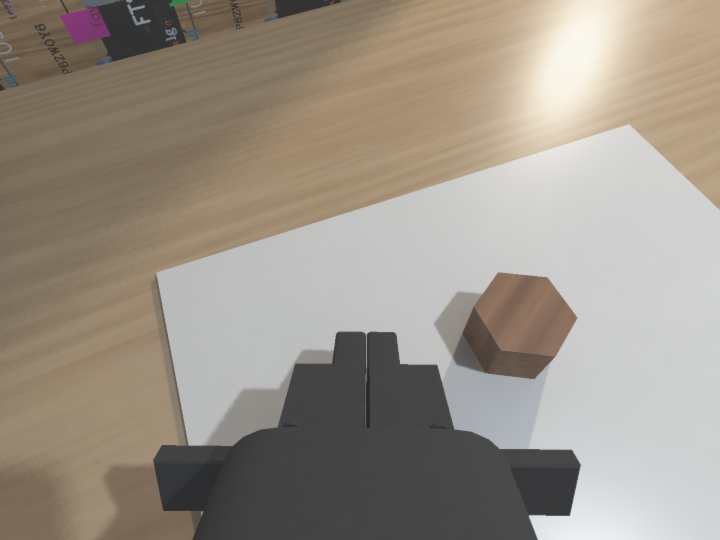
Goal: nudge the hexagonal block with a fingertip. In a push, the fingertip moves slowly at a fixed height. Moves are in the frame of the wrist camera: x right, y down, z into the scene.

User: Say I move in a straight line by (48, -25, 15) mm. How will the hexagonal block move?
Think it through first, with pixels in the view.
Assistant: The push goes from (366, 357) to (486, 287).
In the view, it goes mostly right.
The center of mass is at (516, 325). Projected to the push's height, it's at (520, 318).
The push's line passes above the center of mass.
Pushing right, above the center of mass, turns it clockwise.
Answer: It slides, and turns clockwise by about 25° (seen from above).
